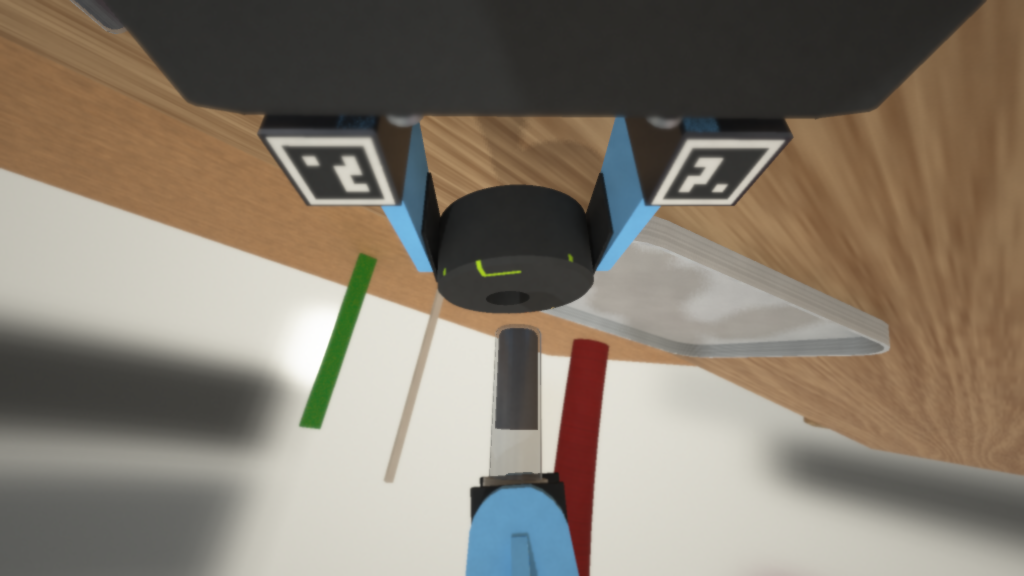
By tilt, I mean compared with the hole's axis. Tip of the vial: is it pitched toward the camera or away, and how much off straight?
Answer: Away, 3°

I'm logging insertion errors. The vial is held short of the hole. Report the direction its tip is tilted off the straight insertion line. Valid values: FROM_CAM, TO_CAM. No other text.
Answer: FROM_CAM

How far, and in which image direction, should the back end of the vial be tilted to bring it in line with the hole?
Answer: 4° to the right

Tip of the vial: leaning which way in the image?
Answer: Right

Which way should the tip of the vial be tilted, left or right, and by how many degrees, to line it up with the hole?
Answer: Left, 4 degrees

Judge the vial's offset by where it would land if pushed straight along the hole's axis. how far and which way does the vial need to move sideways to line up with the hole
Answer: 2.5 mm left

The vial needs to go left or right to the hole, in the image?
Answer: Left

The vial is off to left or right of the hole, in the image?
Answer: Right

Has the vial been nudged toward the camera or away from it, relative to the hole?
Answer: Toward it

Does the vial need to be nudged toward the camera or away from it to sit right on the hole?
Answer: Away from it
